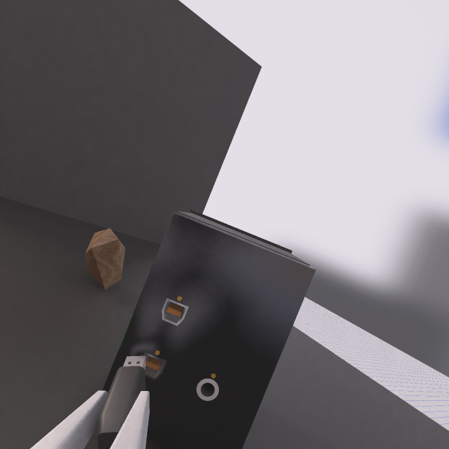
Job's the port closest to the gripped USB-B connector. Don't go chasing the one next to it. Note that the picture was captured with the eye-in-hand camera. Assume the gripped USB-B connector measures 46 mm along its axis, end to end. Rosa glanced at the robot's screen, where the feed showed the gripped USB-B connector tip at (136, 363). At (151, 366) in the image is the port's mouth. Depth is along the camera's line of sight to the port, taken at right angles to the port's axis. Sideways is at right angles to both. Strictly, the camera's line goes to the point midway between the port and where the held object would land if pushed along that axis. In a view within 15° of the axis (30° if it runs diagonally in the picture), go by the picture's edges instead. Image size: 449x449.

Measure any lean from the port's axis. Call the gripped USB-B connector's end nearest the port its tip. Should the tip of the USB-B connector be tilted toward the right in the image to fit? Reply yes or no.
yes
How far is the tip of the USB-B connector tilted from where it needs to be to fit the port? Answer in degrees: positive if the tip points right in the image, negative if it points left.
-8°
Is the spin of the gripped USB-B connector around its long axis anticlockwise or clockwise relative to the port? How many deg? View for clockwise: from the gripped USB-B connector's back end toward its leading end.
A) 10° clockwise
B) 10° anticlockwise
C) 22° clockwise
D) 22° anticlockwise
D
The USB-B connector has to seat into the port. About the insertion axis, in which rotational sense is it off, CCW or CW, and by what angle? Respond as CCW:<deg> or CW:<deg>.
CCW:22
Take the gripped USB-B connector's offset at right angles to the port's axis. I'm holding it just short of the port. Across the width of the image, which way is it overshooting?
To the left.
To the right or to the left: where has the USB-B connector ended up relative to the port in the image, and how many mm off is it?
To the left, 6.4 mm
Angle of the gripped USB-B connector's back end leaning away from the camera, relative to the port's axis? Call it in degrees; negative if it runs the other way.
4
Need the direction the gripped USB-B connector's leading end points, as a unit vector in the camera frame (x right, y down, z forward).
[-0.07, -0.15, 0.99]
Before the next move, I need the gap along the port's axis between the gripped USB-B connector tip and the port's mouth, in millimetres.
2.8
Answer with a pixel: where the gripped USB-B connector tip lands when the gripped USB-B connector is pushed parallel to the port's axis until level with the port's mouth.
(138, 360)
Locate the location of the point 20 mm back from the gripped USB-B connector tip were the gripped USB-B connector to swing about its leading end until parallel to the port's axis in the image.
(122, 385)
